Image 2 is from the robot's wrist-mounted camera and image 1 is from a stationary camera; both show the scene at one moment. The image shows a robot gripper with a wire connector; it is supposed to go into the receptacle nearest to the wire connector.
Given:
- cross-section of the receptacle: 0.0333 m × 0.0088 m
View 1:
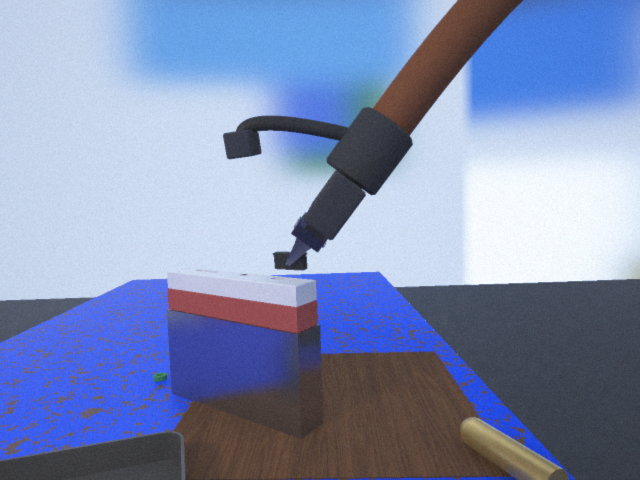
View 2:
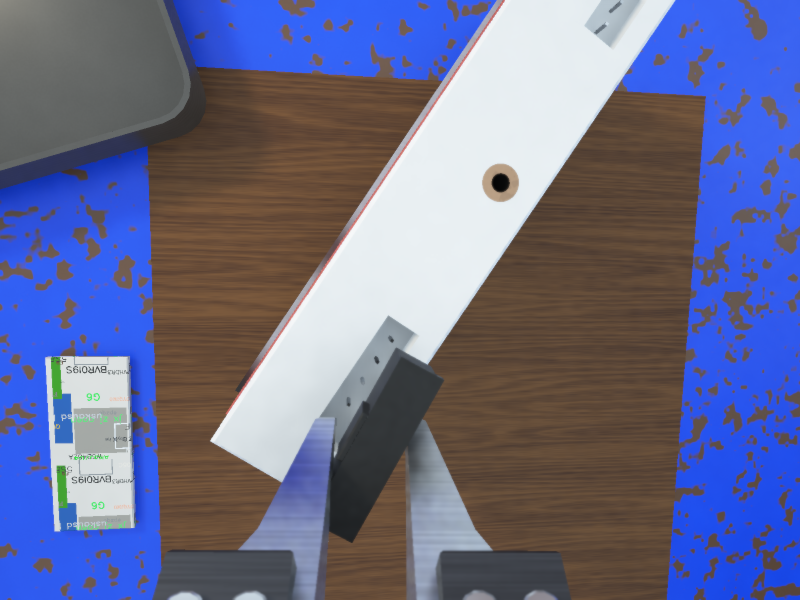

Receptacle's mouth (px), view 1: [285, 279]
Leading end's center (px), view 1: [291, 269]
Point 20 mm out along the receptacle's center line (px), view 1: [284, 258]
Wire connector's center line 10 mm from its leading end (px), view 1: [290, 259]
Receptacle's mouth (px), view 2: [363, 385]
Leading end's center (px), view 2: [375, 423]
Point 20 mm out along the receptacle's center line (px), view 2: [368, 413]
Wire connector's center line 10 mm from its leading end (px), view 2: [376, 439]
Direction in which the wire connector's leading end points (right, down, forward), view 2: [-0.06, -0.06, 1.00]
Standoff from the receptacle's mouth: 9.6 mm
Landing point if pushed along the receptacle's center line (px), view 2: [372, 409]
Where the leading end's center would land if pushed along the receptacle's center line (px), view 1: [291, 278]
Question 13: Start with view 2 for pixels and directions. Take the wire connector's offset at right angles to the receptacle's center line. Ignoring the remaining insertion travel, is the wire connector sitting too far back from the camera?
Yes.
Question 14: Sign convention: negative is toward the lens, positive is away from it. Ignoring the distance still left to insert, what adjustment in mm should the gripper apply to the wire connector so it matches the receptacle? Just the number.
-6.1
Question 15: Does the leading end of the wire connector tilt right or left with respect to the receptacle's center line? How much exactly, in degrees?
3° right
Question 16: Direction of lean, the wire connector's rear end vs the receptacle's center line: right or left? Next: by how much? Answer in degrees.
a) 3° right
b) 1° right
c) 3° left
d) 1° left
c
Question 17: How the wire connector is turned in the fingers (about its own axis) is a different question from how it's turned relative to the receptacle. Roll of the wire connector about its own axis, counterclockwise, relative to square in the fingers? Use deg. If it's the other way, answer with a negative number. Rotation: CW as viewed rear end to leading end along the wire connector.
-28
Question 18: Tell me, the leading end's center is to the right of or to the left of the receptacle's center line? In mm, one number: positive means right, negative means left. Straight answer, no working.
1.0
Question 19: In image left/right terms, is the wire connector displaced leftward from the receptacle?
No
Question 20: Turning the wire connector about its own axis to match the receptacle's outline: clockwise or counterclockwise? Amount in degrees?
5° clockwise
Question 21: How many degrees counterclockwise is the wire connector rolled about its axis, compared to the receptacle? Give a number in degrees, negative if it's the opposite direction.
5
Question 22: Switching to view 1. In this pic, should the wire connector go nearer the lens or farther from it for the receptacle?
Nearer
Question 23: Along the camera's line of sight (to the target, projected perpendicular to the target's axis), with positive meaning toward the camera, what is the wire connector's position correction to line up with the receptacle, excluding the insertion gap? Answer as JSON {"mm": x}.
{"mm": 1.6}
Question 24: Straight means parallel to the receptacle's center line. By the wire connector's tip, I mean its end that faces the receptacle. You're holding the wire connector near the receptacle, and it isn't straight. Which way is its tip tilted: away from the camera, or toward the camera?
away
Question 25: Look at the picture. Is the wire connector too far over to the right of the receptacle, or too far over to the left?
right
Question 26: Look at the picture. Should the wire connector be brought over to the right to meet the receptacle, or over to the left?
left
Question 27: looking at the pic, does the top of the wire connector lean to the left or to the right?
left
